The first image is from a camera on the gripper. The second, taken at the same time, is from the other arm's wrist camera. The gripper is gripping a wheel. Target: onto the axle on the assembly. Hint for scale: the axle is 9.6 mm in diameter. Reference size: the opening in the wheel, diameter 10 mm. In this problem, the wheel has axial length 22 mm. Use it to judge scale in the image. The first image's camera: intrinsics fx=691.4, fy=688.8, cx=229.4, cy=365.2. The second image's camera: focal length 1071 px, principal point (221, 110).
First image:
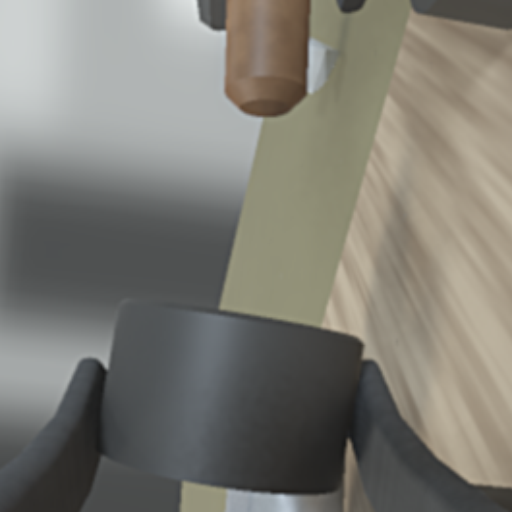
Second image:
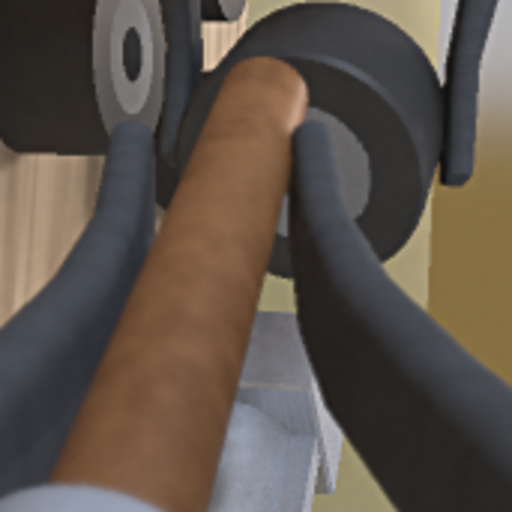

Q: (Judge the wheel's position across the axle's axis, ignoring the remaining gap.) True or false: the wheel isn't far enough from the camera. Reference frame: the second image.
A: False
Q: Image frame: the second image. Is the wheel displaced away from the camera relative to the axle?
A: Yes
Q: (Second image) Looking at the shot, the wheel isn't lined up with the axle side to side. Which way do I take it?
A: Left
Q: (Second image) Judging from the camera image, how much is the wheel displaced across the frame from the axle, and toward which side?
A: 6.3 mm toward the right
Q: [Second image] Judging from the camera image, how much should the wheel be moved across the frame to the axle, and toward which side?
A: 6.3 mm toward the left
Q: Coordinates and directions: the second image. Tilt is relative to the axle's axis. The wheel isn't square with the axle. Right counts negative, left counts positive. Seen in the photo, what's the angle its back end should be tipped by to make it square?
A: 7.4°
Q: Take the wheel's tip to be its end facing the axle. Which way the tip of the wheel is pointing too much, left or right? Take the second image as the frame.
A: It points too much to the left.
